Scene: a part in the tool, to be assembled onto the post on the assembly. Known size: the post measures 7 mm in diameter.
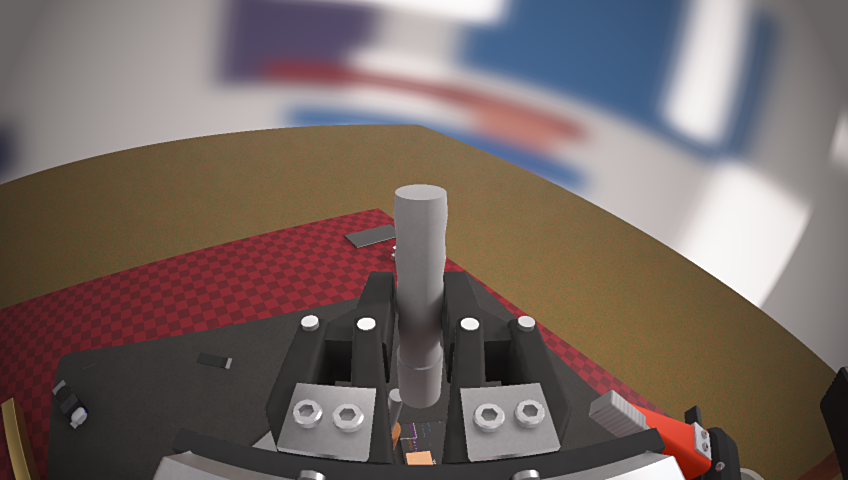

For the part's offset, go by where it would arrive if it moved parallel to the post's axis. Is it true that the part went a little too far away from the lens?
No
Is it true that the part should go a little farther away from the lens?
Yes
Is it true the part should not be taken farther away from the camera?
No
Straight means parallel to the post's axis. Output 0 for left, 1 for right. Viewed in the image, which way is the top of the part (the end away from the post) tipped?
0
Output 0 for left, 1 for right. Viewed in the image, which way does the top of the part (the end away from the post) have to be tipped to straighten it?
1
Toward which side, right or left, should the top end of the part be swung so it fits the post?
right
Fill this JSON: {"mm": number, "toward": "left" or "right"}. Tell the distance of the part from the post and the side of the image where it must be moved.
{"mm": 8.9, "toward": "left"}
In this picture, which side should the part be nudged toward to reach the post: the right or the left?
It should be nudged toward the left.
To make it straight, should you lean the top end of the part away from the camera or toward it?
toward
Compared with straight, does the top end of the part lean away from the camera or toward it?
away
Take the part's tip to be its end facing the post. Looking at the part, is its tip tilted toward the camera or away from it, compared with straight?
toward
